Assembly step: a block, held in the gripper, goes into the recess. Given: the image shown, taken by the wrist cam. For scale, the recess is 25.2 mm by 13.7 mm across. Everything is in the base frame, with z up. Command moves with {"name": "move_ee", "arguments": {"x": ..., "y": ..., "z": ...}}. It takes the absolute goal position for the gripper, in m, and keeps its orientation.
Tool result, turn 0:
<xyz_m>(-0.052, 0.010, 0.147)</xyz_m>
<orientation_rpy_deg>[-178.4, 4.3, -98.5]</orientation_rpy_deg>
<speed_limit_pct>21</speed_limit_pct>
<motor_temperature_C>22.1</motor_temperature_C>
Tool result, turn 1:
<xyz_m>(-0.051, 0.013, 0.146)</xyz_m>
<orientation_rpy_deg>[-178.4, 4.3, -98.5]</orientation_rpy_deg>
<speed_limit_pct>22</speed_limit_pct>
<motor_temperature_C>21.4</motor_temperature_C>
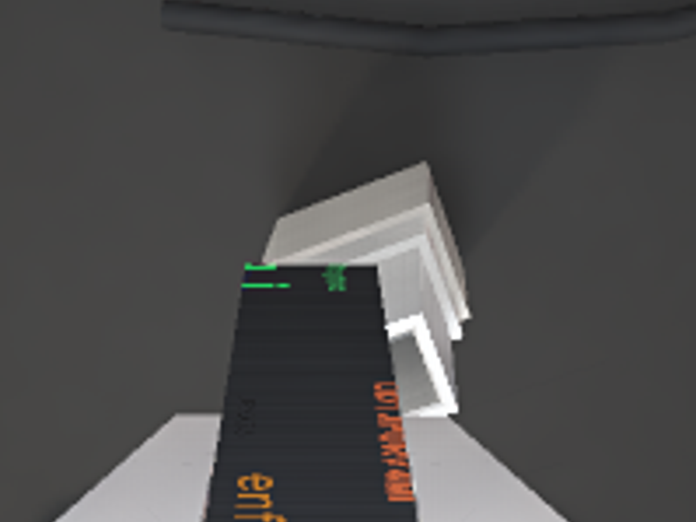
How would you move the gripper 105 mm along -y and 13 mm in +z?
{"name": "move_ee", "arguments": {"x": -0.051, "y": -0.092, "z": 0.159}}
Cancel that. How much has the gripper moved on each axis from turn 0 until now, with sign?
(0.001, 0.003, -0.001)
